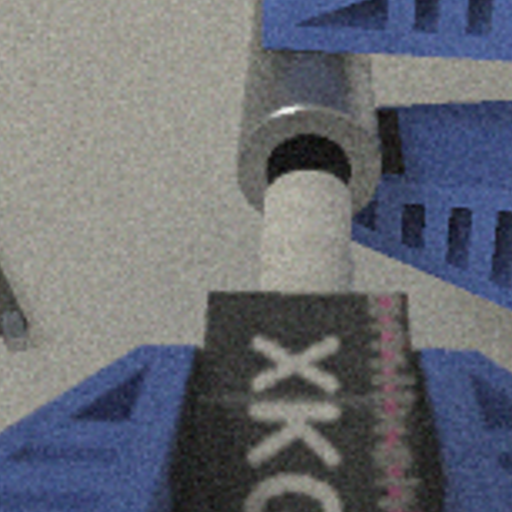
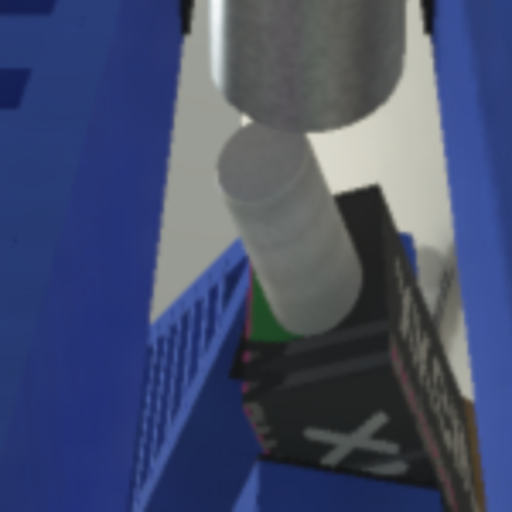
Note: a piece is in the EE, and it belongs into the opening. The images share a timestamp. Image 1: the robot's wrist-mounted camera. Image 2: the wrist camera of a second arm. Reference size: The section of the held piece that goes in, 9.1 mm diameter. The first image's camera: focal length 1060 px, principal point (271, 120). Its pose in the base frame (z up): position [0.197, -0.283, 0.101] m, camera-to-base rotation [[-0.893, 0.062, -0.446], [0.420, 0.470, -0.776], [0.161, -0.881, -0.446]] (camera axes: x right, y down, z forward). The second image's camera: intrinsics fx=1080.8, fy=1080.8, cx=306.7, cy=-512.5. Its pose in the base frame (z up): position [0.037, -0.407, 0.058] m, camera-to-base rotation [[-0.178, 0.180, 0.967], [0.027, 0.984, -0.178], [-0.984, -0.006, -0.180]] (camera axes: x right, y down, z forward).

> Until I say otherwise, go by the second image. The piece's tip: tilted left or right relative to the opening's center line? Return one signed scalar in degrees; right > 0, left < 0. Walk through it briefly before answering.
Tip at (261, 156)
30 mm back along its center line: (357, 383)
If it were straight, that would be at (264, 393)
The difference has a component of 93.0 px right
At about 10.12 px/mm, that's 93.0 / 10.12 = 9.2 mm
Its rear end leans asin(9.2 / 30) = 18° that way, so its tip points left
=> -18
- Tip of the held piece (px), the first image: (307, 196)
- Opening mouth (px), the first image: (308, 170)
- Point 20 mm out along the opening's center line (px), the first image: (307, 277)
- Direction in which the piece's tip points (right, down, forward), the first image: [0.03, -0.74, 0.67]
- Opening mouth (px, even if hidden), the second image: (307, 53)
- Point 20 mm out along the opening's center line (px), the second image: (307, 226)
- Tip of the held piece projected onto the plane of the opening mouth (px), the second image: (259, 53)
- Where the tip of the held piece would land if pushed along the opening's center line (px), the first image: (308, 140)
